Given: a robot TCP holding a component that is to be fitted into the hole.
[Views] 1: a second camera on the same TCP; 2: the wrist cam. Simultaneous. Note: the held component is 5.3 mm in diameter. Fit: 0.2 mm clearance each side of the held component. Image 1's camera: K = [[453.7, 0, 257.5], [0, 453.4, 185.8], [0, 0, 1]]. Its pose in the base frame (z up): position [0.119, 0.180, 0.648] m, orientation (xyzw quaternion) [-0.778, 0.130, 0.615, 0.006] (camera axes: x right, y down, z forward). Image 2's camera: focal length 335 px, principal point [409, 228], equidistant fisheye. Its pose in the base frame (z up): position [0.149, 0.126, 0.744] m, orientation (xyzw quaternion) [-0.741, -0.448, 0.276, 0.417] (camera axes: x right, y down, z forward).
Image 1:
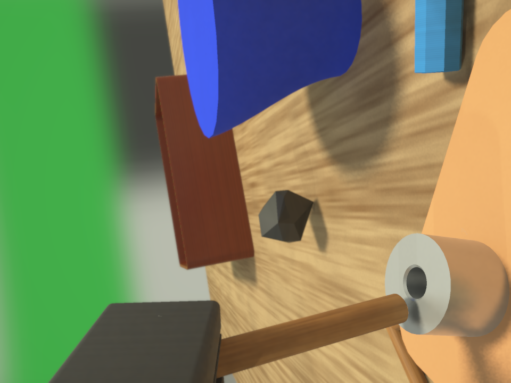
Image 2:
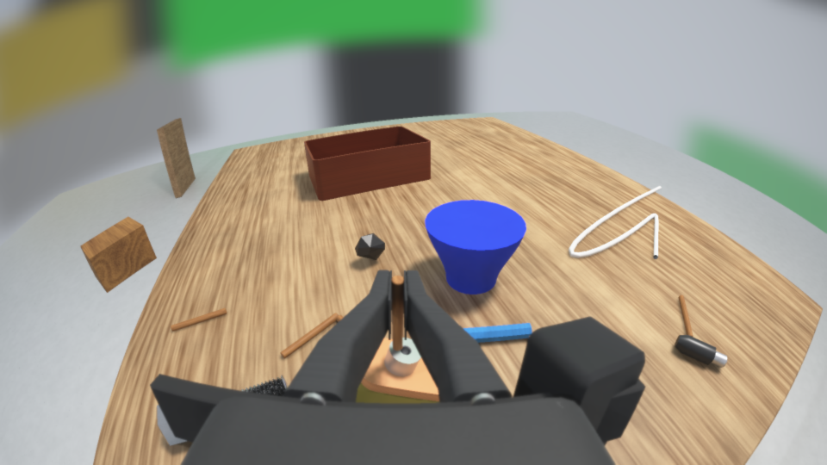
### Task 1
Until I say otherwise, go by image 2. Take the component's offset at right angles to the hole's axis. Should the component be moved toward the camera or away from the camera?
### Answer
away from the camera
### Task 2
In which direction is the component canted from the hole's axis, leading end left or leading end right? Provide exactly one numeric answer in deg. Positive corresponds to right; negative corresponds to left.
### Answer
10.9
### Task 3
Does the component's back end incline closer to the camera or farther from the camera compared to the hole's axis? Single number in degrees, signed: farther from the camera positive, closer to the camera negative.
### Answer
-10.8
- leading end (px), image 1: [399, 307]
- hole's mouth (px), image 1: [414, 282]
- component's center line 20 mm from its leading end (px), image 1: [302, 334]
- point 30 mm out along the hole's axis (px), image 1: [259, 269]
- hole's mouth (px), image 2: [405, 350]
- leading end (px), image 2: [397, 346]
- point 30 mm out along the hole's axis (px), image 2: [421, 312]
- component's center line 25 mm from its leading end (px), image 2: [397, 318]
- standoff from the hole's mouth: 1.9 mm
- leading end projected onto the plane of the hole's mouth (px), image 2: [396, 349]
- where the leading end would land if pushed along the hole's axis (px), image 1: [408, 308]
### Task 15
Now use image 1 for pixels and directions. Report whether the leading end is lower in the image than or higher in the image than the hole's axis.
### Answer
lower
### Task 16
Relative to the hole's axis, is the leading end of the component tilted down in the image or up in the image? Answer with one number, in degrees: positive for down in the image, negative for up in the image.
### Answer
-15.3
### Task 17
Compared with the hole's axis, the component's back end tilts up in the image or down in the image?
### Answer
down
